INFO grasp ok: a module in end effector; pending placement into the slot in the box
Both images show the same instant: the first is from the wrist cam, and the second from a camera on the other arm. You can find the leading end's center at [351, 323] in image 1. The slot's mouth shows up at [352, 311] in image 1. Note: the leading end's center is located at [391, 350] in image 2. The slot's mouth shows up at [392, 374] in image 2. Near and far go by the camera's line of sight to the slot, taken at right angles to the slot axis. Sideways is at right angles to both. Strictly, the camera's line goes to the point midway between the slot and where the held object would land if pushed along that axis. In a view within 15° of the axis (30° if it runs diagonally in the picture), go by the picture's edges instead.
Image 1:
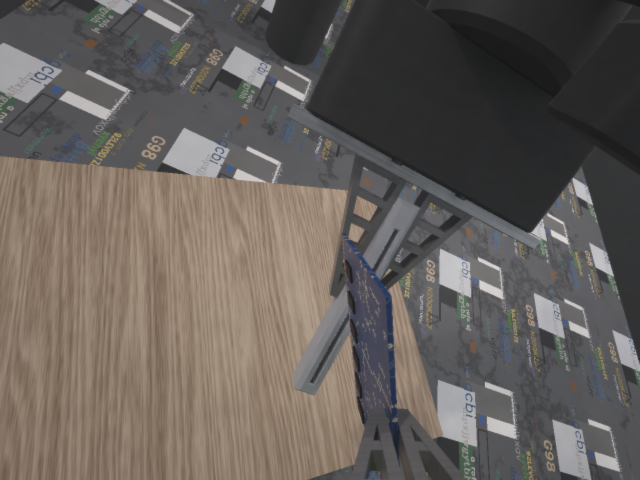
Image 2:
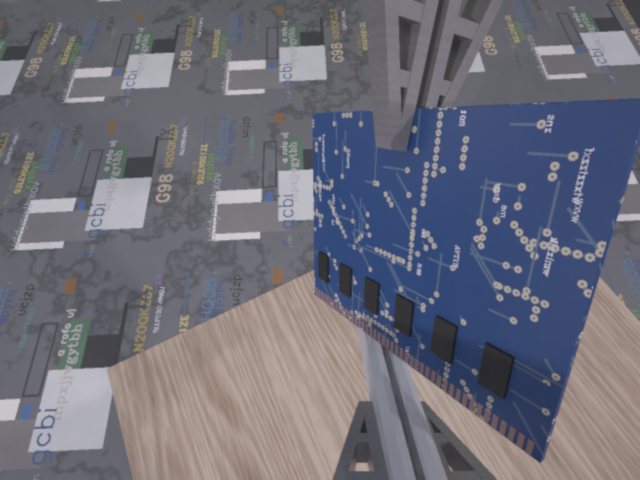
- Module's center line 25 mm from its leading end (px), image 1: [362, 352]
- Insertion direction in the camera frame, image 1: [-0.11, -0.29, 0.95]
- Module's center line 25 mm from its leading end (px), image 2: [397, 277]
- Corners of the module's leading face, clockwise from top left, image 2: [317, 297], [320, 296], [533, 452], [529, 456]
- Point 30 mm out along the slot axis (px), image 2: [400, 286]
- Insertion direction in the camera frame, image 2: [0.00, 0.94, 0.35]
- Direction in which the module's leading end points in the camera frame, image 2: [0.00, 0.94, 0.35]
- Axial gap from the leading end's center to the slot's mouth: 6.1 mm
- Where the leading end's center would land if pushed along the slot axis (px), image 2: [390, 366]
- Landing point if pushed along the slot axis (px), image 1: [348, 317]
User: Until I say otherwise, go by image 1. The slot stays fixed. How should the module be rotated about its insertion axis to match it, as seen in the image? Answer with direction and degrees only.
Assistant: clockwise 33 degrees
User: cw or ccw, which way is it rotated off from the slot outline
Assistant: ccw
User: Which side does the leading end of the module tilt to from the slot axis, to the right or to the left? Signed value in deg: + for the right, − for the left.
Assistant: 0
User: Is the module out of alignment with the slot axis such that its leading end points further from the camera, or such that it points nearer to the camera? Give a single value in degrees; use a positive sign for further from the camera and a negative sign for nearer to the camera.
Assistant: 0
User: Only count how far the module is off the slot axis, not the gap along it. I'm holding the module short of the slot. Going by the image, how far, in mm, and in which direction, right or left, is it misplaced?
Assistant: 2.7 mm, left
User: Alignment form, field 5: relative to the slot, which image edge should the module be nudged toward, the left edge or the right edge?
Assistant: Right edge
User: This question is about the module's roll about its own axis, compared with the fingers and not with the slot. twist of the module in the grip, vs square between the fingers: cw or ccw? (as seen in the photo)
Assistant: ccw
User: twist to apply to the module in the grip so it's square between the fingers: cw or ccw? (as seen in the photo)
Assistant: cw
